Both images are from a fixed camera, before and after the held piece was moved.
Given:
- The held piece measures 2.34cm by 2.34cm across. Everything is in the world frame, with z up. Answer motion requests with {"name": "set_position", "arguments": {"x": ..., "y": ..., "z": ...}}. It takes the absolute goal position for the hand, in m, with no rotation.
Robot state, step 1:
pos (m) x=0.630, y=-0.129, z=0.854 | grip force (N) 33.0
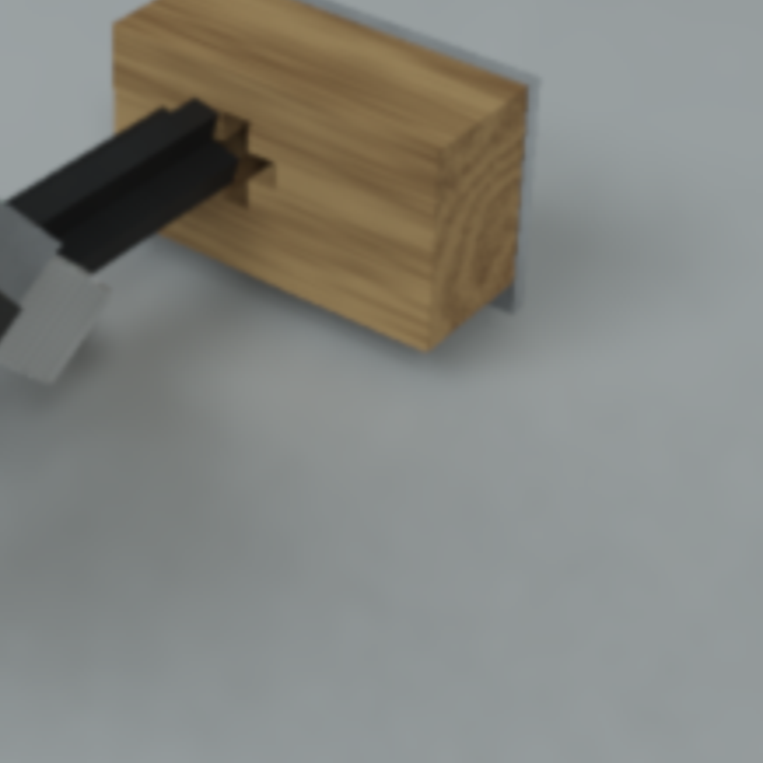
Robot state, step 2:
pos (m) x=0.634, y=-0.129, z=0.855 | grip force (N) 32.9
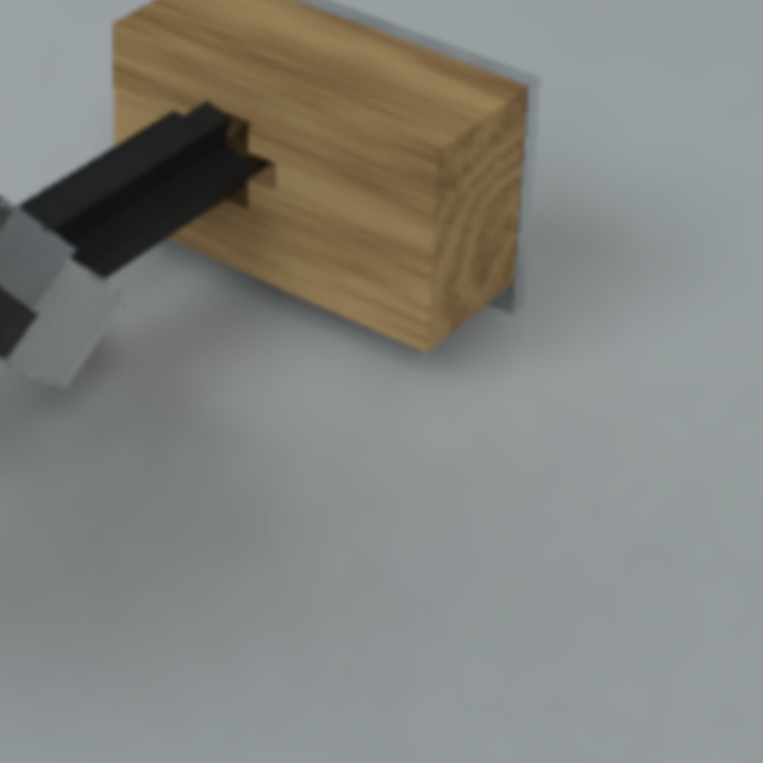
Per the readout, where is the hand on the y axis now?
-0.129
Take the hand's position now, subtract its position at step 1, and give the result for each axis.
x=0.004, y=0.000, z=0.001
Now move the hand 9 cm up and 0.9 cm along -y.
{"name": "set_position", "arguments": {"x": 0.634, "y": -0.138, "z": 0.945}}
